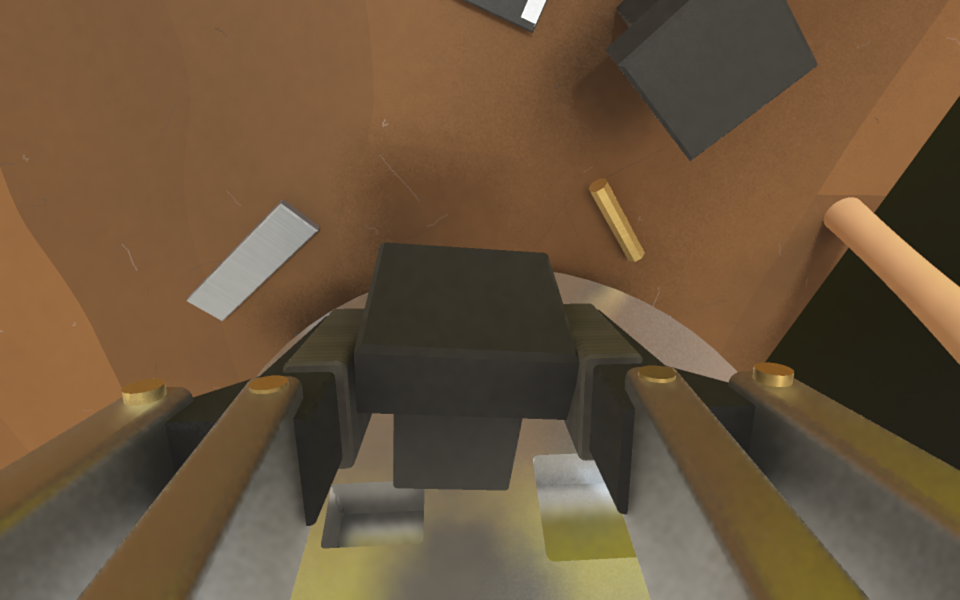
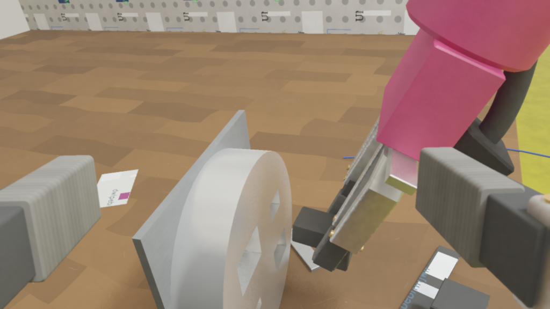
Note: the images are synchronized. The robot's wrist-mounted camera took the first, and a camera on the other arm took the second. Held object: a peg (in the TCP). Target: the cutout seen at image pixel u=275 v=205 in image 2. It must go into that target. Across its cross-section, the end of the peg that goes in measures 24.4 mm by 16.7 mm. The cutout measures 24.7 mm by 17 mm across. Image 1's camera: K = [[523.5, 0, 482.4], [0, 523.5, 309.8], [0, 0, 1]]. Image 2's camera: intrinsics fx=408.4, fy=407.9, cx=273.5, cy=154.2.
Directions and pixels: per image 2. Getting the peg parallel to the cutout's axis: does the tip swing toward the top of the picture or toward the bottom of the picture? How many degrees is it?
Down, 9 degrees
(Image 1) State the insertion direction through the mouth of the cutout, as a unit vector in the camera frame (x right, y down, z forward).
[-0.01, 0.75, 0.67]
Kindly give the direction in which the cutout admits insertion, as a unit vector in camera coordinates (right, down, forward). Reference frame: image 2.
[-0.95, -0.06, 0.29]
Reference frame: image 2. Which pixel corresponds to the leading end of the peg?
[297, 223]
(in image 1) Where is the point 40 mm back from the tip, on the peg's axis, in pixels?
[465, 315]
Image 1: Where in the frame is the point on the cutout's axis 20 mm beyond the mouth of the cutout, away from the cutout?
[363, 469]
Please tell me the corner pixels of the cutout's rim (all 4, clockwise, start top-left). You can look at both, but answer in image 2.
[278, 188], [280, 204], [271, 222], [269, 206]
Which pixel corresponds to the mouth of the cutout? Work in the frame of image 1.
[375, 512]
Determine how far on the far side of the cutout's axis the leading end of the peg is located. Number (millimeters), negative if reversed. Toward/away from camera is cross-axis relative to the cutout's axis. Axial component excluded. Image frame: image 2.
-16
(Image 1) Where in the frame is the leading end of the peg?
[451, 460]
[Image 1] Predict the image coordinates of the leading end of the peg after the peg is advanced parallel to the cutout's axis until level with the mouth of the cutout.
[454, 512]
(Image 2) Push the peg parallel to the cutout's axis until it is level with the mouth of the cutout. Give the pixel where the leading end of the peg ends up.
[267, 219]
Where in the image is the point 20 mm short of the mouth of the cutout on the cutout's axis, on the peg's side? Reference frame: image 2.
[298, 207]
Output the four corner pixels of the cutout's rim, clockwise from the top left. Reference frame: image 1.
[331, 484], [424, 479], [423, 543], [320, 548]
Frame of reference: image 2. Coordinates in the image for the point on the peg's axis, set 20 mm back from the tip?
[321, 230]
